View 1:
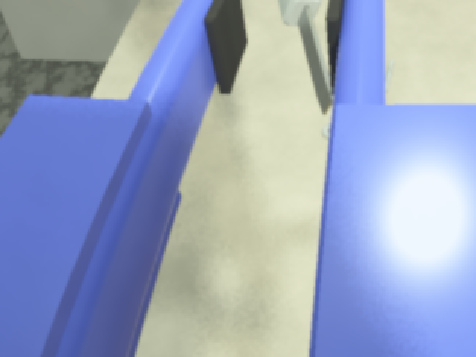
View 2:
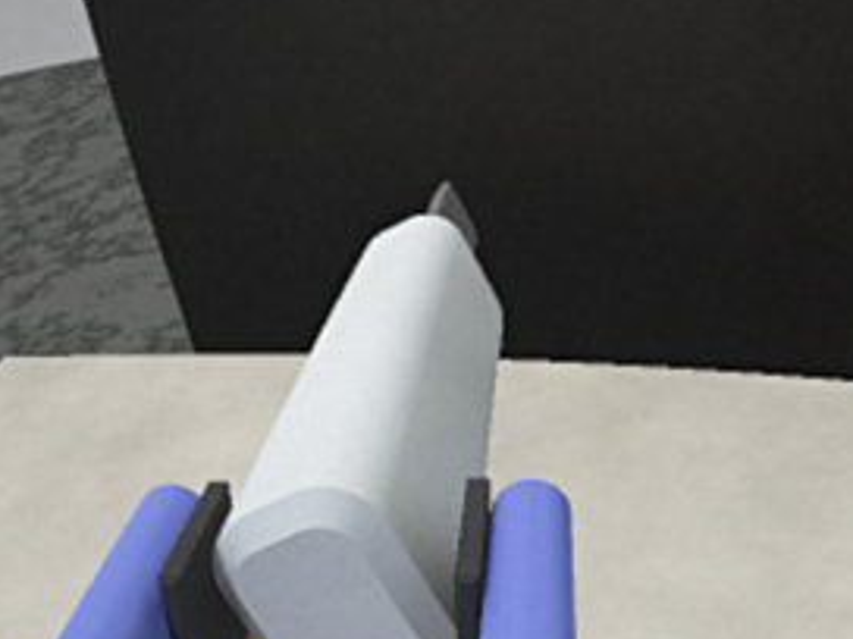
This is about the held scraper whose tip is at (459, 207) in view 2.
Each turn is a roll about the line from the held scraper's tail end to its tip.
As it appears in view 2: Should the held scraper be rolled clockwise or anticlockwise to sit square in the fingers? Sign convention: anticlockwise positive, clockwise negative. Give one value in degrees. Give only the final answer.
-26
